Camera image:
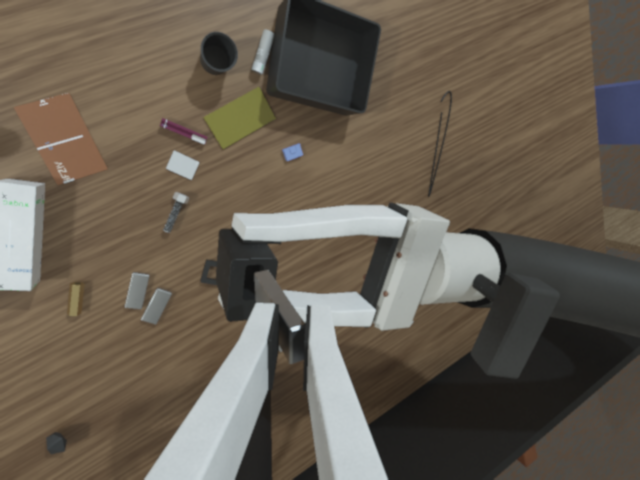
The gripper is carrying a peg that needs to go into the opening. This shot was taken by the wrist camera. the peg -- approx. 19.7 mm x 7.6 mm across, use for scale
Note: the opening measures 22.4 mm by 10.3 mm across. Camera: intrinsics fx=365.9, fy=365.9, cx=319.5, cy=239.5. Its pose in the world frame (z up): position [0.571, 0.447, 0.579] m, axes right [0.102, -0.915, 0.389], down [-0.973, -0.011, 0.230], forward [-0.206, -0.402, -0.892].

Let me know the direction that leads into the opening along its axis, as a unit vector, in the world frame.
[0.17, 0.01, -0.98]
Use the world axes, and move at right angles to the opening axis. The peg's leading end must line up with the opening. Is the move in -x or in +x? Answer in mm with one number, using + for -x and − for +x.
6.9
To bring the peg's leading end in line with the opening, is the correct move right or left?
Left
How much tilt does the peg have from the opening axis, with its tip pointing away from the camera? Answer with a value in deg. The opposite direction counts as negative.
-4
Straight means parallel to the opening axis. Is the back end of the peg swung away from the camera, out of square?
Yes
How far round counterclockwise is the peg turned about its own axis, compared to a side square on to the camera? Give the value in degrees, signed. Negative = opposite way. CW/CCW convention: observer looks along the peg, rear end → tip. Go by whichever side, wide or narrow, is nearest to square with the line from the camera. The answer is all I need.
-24
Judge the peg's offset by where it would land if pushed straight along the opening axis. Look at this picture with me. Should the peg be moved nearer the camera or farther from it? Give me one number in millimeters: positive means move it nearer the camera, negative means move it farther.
-6.2 mm
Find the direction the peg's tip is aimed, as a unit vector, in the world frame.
[0.21, 0.10, -0.97]
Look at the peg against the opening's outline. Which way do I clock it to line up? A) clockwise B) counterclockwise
A
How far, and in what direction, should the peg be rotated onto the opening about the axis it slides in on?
9 degrees clockwise
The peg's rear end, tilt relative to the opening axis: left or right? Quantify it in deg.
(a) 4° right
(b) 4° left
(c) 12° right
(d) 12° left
a
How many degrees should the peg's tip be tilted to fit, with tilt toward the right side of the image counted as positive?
4°
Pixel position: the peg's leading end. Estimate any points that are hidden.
(261, 286)
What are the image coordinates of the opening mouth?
(253, 282)
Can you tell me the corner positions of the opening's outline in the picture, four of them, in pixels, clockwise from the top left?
(245, 265), (264, 264), (260, 299), (242, 300)
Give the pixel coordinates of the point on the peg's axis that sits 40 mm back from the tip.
(292, 335)
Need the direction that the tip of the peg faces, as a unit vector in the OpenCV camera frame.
[-0.45, -0.43, 0.78]
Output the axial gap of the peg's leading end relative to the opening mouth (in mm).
16.6 mm
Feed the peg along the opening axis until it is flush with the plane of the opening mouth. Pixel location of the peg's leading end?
(254, 271)
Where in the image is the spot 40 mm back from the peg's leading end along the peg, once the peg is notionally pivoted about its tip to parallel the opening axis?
(284, 334)
